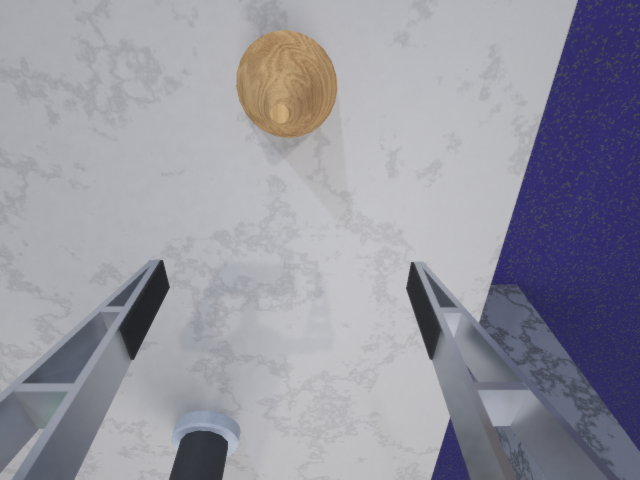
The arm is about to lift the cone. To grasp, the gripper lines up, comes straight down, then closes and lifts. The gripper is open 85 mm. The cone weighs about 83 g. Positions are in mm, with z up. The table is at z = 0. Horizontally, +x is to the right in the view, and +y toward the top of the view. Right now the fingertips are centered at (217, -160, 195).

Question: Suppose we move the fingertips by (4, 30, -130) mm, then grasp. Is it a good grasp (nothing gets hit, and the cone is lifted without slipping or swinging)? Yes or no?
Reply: Yes
